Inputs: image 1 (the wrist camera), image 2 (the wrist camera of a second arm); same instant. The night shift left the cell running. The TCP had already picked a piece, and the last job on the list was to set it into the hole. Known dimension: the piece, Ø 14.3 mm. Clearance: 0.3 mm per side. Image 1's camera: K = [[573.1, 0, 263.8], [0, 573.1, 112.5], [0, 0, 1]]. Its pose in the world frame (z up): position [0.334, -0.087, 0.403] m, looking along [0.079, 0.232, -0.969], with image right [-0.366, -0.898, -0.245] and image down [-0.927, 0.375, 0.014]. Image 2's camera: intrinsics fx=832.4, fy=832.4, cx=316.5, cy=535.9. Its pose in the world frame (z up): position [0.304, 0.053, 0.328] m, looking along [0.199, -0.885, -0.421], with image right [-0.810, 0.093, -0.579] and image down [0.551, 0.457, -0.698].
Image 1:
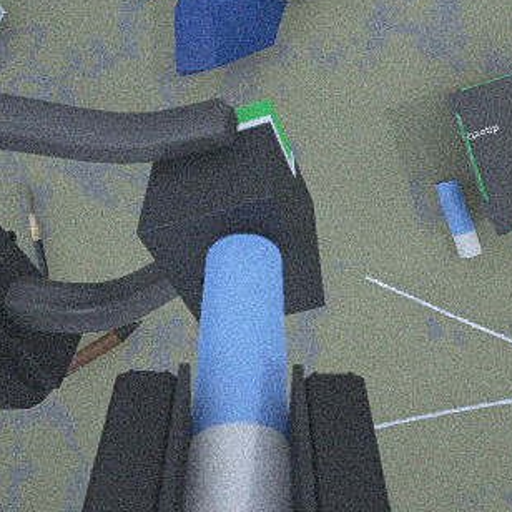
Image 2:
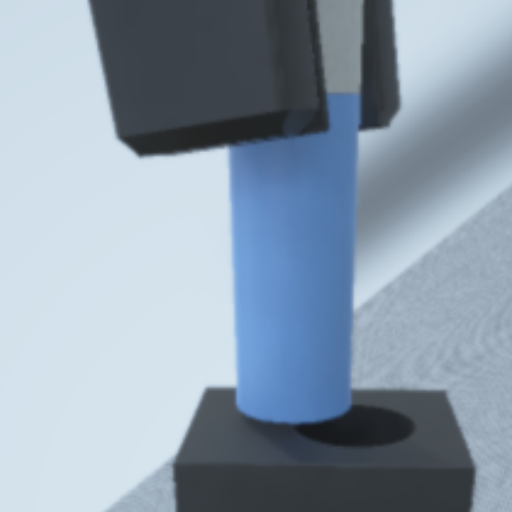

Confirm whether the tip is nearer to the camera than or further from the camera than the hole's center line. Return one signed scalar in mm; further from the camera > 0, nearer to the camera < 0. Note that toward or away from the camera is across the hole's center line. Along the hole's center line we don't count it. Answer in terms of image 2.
4.2
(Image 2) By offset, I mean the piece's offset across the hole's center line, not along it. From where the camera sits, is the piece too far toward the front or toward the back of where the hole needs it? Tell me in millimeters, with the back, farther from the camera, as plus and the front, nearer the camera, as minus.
+4.2 mm
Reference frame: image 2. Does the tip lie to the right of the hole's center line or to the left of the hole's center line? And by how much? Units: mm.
left, 7.6 mm
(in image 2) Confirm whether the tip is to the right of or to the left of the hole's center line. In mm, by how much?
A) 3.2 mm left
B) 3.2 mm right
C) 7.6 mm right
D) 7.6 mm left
D
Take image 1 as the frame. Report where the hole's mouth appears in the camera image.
(238, 284)
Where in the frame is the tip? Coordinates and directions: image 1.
(244, 258)
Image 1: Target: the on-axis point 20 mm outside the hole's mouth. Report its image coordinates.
(235, 378)
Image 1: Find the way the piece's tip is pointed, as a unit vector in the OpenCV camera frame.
[-0.01, -0.56, 0.83]
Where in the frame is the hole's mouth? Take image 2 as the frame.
(354, 424)
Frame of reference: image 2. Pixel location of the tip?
(293, 406)
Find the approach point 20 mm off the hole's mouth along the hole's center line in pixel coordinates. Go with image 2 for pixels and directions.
(360, 253)
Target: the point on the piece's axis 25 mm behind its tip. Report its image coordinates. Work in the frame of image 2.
(293, 192)
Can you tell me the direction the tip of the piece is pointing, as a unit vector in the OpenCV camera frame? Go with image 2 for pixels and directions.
[-0.01, 0.88, 0.47]
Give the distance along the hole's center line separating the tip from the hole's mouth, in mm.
0.8 mm
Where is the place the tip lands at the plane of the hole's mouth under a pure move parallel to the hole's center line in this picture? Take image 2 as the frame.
(293, 412)
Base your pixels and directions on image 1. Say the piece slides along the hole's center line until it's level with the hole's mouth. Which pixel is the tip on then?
(244, 255)
